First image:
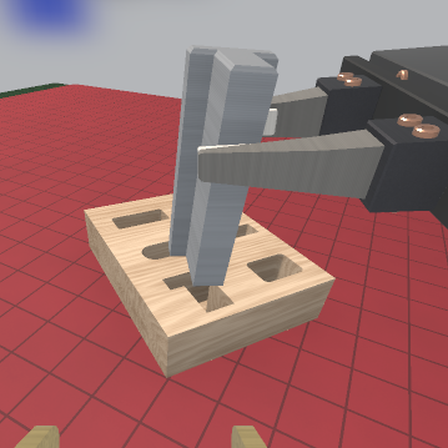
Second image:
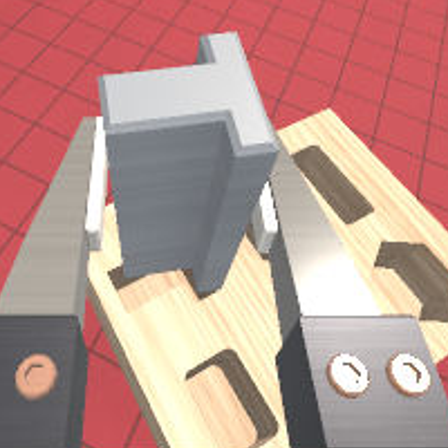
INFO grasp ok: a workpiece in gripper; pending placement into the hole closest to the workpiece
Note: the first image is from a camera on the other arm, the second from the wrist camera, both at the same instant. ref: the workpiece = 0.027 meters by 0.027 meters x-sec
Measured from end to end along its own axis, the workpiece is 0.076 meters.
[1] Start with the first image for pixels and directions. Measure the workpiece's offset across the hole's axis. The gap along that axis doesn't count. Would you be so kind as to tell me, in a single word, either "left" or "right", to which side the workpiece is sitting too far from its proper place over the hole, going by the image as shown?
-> left
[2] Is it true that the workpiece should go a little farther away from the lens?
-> No
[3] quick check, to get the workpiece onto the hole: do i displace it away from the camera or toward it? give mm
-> toward the camera, 2 mm
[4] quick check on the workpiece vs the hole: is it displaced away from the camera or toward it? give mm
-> away from the camera, 2 mm
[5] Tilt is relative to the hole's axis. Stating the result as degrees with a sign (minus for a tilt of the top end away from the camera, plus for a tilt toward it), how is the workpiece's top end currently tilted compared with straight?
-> +4°
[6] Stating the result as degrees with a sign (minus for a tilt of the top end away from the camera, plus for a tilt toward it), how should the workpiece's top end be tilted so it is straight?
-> -4°
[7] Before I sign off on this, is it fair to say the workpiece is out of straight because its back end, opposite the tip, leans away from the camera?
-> No
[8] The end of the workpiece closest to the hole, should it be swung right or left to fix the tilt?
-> It should be swung right.
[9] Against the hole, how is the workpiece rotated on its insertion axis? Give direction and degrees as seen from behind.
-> Clockwise 20°
